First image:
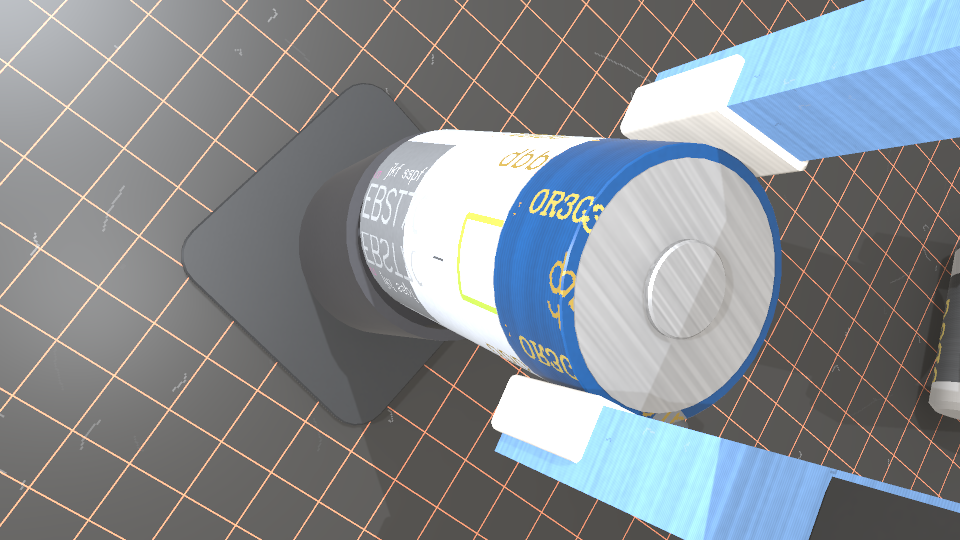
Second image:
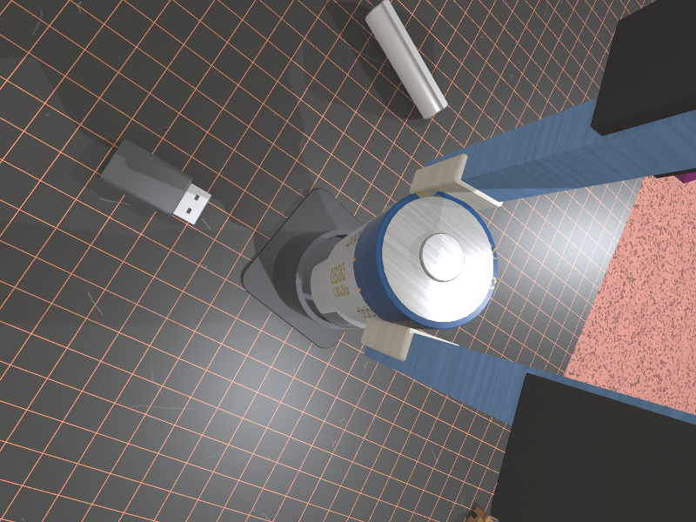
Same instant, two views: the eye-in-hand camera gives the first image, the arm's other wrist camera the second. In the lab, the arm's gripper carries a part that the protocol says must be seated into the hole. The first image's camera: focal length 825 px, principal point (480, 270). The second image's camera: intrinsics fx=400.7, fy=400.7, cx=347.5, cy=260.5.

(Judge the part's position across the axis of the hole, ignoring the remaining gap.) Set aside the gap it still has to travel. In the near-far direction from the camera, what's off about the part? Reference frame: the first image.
It's too near the camera.
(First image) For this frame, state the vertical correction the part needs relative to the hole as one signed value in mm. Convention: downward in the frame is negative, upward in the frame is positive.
-2.3 mm
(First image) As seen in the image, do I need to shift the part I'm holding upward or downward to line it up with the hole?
downward
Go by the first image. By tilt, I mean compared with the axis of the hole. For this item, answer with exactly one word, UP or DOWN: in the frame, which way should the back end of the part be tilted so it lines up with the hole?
UP
